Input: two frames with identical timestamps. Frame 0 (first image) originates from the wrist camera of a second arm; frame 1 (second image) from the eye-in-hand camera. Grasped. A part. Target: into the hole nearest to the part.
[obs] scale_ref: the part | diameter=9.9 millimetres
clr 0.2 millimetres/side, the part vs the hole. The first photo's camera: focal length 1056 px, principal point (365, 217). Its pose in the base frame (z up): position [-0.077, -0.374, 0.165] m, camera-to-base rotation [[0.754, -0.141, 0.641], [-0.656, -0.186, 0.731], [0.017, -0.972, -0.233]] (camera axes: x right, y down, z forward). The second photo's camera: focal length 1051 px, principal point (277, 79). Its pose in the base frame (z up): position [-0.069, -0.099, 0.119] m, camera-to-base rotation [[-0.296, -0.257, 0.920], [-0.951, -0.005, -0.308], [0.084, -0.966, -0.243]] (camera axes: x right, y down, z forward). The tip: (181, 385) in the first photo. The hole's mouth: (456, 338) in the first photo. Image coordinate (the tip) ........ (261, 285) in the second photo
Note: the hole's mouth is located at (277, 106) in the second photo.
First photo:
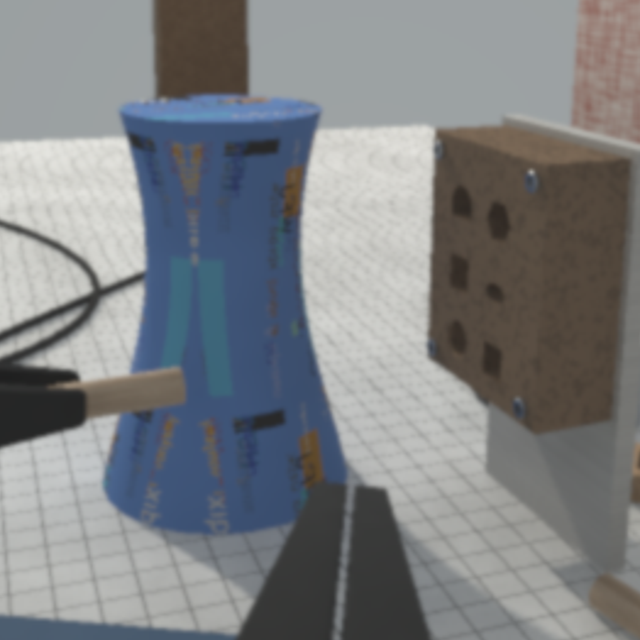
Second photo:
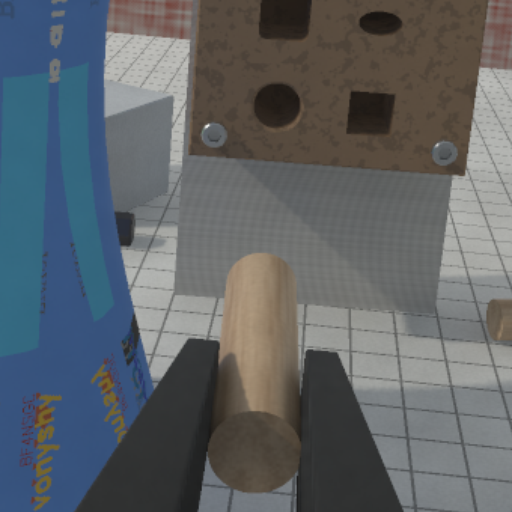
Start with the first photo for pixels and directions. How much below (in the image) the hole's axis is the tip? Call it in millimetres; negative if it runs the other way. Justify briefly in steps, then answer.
Tip at (181, 385), hole at (456, 338)
Gap along the axis ≈ 82.6 mm
Pushed straight in, it lands at (451, 345)
Its miss has a component of 6.4 px toward the bottom of the picture
Scale that way ≈ 3.38 px/mm
Offset = 6.4 / 3.38 = 1.9 mm
Answer: 1.9

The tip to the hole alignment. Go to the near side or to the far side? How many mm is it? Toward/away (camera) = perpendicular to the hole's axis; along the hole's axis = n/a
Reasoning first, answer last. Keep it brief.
The first photo: tip at (181, 385), hole at (456, 338)
The second photo: tip at (261, 285), hole at (277, 106)
Let g be the gap along the axis, d the offset away from the first photo's camera, and s the offset downward in the first photo
s ≈ 1.9 mm
In the first photo it looks 74.8 mm out along the axis: 0.88 g + 0.47 d = 74.8
In the second photo it looks -3.0 mm across the axis (right is positive): -0.96 d + 0.28 s = -3.0
Solving: g = 83.0 mm, d = 3.7 mm
Answer: Near side, 3.7 mm
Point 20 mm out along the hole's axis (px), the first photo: (395, 347)
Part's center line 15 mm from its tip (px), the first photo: (124, 394)
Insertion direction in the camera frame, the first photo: [0.91, -0.08, 0.40]
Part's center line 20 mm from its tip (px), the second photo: (258, 357)
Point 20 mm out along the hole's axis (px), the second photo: (278, 134)
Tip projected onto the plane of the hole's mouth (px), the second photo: (263, 119)
